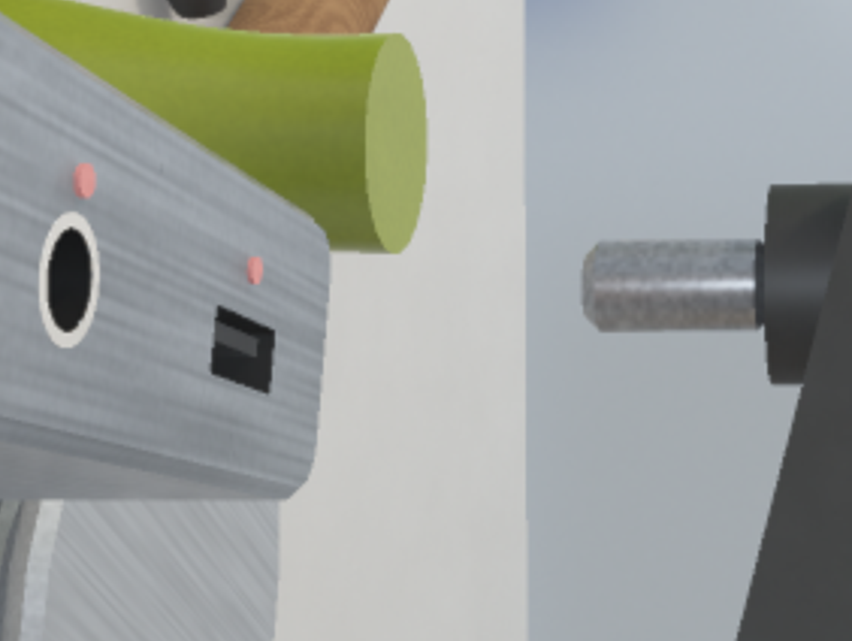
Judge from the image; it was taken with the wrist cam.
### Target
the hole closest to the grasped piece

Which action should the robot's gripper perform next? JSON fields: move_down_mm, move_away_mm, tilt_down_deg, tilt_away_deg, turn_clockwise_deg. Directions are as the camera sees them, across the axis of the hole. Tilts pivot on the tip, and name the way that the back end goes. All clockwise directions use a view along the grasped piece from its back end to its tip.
{"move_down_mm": -0.4, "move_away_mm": -4.7, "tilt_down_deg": 1, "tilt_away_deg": -1, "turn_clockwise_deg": 0}

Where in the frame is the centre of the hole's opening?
x=69, y=280

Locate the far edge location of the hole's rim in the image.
x=91, y=280

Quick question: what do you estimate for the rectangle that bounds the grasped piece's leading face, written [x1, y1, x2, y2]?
[581, 254, 592, 318]

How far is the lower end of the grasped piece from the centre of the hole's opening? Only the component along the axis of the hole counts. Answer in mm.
28.8 mm
